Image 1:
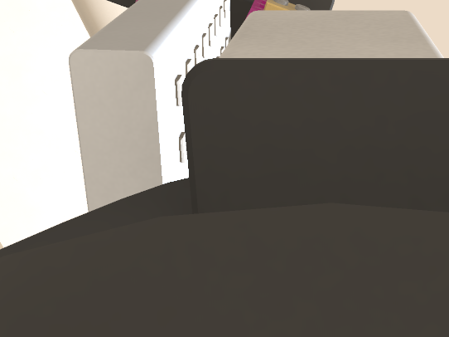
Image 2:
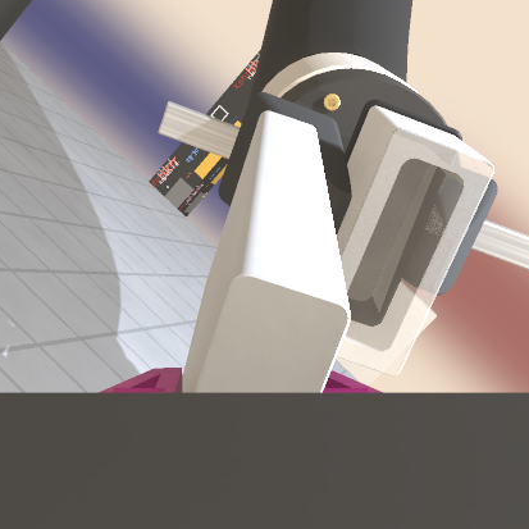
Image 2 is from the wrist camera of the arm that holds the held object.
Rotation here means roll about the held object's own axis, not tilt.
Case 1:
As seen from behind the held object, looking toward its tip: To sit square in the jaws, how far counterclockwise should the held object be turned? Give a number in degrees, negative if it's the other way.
18
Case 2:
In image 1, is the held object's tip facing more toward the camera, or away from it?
toward
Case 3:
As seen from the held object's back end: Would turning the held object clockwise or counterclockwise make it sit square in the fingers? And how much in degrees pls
counterclockwise, 18 degrees
